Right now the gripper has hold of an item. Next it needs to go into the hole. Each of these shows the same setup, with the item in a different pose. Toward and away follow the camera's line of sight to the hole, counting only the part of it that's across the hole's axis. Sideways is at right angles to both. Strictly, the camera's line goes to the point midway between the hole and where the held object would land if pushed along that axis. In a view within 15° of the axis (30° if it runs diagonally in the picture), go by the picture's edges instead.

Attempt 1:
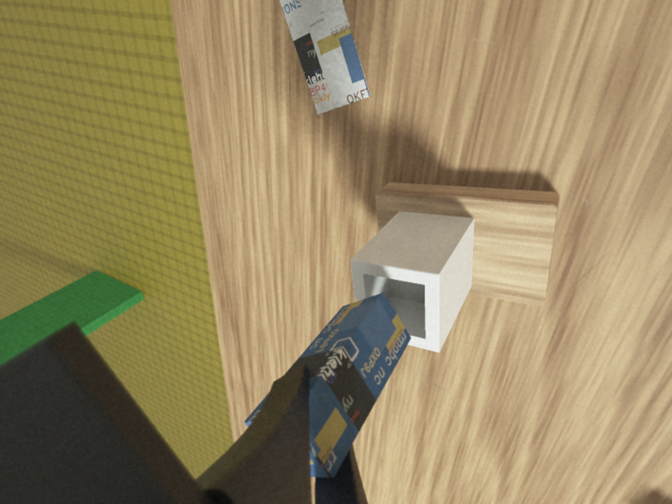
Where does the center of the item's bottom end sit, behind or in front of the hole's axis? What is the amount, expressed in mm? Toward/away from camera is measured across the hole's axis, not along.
behind, 1.6 mm

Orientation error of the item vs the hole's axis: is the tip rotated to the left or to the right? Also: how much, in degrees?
left, 1°

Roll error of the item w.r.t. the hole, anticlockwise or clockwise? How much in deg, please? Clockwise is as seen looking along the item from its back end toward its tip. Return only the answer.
anticlockwise, 29°

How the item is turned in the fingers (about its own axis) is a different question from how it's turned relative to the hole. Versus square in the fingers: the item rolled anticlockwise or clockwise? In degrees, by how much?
0°

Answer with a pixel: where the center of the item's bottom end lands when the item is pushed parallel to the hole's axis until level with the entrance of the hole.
[388, 305]

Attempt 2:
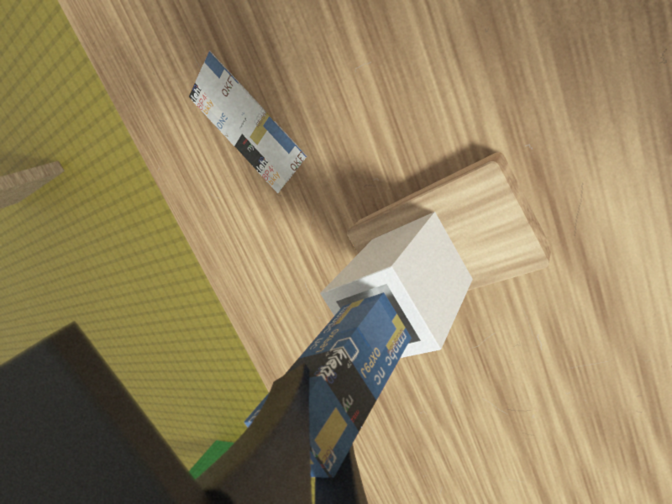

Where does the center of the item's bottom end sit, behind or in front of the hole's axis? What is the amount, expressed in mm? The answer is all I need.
0.0 mm

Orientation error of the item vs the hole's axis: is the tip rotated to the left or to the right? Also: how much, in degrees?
0°

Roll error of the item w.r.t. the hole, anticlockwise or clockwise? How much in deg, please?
0°

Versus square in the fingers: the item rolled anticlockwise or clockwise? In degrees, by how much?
0°

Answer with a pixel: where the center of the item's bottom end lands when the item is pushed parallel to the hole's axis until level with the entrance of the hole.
[376, 320]

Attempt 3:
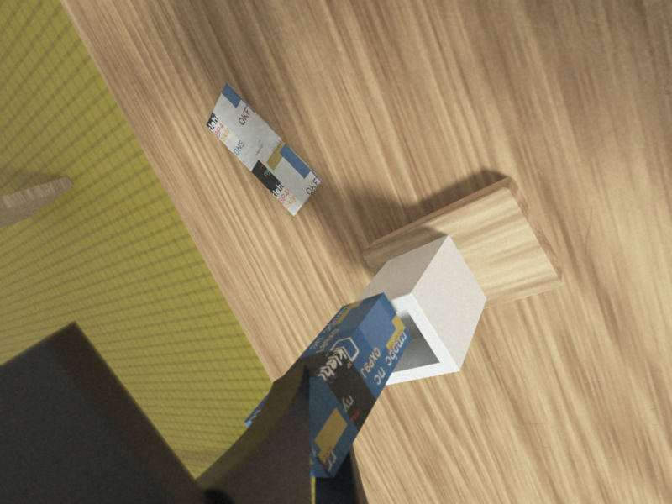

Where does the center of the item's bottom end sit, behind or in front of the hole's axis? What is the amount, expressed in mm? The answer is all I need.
in front, 10.1 mm

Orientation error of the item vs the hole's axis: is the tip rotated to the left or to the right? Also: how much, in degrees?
0°

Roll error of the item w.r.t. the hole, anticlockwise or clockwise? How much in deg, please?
clockwise, 2°

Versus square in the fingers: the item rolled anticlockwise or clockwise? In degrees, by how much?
0°

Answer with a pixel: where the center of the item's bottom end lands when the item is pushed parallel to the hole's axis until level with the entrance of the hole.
[381, 313]

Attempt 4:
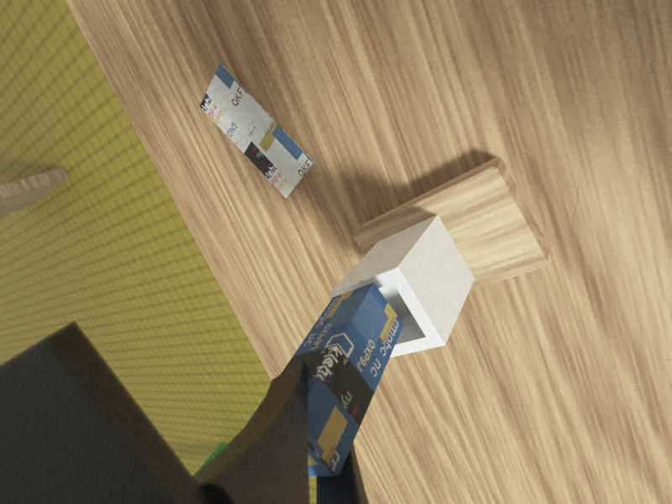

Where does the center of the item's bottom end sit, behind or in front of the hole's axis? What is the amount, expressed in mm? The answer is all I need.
in front, 7.6 mm

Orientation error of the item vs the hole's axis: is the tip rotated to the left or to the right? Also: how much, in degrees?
left, 6°

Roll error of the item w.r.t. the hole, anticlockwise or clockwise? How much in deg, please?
clockwise, 1°

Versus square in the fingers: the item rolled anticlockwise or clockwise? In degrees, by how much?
0°

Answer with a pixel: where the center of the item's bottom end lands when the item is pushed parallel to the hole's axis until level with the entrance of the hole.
[377, 297]

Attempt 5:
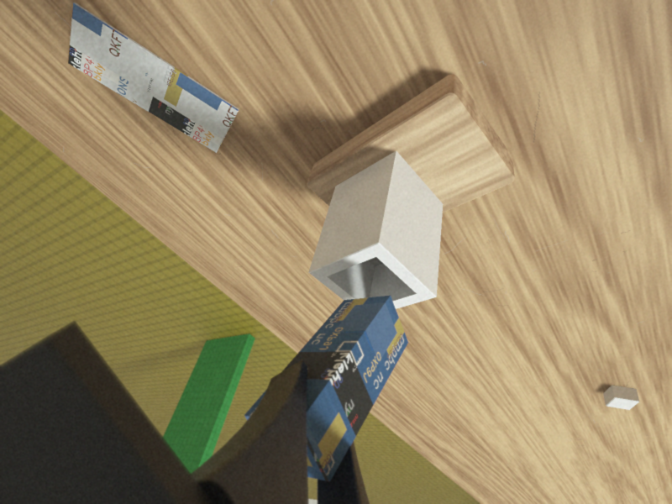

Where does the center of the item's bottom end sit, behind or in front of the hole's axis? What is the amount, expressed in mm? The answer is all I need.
behind, 4.6 mm

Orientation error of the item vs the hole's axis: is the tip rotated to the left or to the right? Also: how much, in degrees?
right, 17°

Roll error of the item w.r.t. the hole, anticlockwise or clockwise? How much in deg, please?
clockwise, 12°

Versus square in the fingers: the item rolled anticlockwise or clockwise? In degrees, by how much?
clockwise, 12°

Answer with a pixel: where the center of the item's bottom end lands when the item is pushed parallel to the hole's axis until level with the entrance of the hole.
[380, 292]
